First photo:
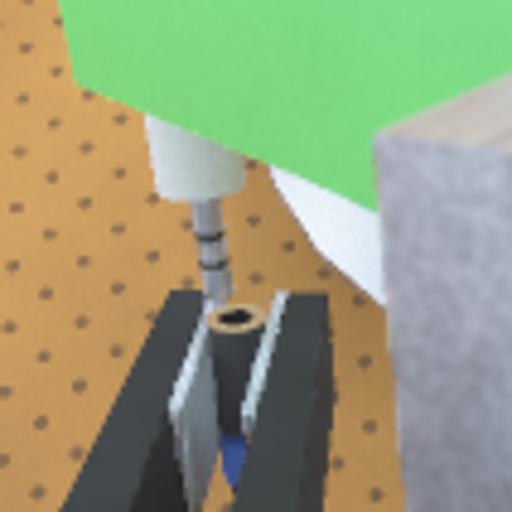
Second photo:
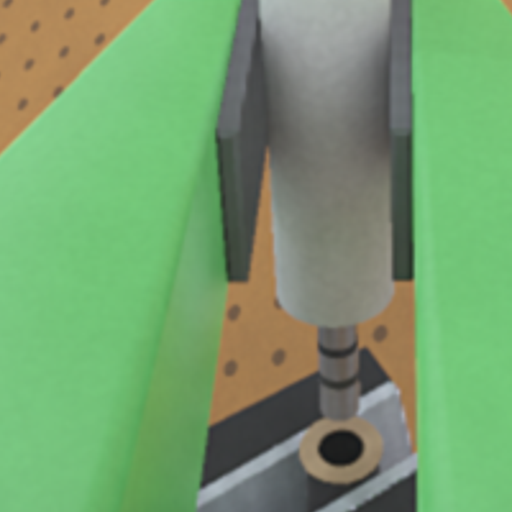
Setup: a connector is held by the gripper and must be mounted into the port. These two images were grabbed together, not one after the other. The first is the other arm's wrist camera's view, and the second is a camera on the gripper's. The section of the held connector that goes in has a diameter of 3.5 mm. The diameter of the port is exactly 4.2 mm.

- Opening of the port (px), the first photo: (236, 317)
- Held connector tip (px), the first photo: (219, 297)
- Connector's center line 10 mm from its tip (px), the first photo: (207, 219)
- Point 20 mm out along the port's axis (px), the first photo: (222, 159)
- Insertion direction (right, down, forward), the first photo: [-0.03, 0.88, 0.47]
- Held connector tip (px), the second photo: (340, 411)
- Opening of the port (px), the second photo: (341, 448)
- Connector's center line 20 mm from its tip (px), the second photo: (333, 230)
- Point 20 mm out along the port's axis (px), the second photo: (333, 281)
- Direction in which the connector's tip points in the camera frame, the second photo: [0.00, 0.89, 0.45]
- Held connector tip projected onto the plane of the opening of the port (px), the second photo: (341, 428)
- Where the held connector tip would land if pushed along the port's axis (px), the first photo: (221, 313)

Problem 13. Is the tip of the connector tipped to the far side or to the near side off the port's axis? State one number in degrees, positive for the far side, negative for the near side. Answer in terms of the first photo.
-3

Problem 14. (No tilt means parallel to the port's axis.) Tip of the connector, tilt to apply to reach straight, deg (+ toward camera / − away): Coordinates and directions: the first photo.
-3°

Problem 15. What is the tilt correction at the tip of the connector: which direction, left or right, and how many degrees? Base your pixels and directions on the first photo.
Left, 3°

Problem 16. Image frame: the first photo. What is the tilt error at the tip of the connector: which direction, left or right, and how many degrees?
Right, 3°

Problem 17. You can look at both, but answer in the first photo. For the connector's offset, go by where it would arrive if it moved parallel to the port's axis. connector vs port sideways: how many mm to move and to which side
1.7 mm, right

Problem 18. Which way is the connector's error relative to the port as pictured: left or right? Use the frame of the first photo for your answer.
Left

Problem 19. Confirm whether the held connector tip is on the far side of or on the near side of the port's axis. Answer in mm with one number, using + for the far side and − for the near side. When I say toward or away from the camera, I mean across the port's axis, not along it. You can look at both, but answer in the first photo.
+1.5

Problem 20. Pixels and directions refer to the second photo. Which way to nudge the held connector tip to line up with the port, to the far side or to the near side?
Near side

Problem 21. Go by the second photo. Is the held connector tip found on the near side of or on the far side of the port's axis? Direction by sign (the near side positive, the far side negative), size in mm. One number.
-2.3

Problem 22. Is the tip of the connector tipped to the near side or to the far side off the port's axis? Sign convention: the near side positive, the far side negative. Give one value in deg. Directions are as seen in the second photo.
+5

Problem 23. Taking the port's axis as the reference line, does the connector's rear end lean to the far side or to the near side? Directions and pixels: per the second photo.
Far side
